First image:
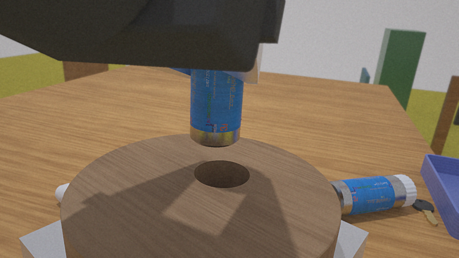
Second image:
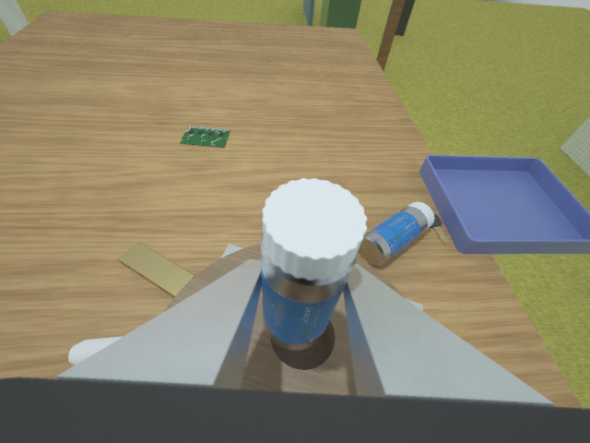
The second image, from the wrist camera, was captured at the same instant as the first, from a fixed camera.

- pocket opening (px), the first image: (222, 173)
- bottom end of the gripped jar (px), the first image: (214, 138)
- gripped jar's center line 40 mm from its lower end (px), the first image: (217, 79)
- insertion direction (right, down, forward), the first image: [-0.05, 0.94, 0.35]
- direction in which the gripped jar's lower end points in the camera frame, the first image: [-0.05, 0.94, 0.35]
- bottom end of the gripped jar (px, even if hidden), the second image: (294, 318)
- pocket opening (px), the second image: (302, 334)
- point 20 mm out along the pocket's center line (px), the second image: (306, 322)
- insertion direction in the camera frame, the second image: [-0.07, 0.63, 0.77]
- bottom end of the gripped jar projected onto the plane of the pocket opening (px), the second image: (291, 333)
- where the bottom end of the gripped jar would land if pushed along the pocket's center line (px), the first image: (213, 170)
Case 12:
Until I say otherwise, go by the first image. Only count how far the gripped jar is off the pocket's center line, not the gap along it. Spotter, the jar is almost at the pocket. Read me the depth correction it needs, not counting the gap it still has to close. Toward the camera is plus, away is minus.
+2.9 mm
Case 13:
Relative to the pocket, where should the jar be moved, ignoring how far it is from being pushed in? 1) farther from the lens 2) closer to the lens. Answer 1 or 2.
2
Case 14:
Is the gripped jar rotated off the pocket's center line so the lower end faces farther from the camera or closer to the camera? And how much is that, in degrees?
0 degrees
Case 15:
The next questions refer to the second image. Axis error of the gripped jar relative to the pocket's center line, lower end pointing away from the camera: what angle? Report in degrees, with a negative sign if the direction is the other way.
0
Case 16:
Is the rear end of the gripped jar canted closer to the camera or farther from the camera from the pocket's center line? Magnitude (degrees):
0 degrees
